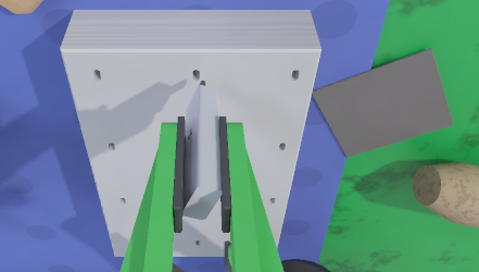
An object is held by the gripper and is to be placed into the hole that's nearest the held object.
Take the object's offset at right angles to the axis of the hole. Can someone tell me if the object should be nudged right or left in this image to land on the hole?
It should be nudged left.
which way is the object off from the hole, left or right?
right
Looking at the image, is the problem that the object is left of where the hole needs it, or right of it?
It's right of it.
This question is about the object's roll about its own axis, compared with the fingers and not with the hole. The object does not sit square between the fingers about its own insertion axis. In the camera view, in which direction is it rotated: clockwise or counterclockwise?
Clockwise
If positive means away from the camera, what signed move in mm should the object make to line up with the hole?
+1.1 mm
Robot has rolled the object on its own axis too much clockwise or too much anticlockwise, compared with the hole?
clockwise
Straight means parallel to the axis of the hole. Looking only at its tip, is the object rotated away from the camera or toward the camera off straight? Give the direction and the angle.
Away from the camera, 4°
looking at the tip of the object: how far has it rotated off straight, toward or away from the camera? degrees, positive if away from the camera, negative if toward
+4°
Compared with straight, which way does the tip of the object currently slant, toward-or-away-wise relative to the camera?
Away from the camera
